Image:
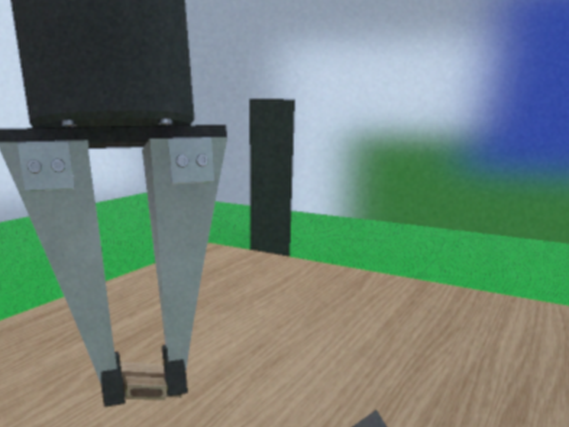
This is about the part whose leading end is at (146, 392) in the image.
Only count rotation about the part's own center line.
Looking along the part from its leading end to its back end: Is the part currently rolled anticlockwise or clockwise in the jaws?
Clockwise
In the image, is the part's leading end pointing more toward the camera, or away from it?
Toward
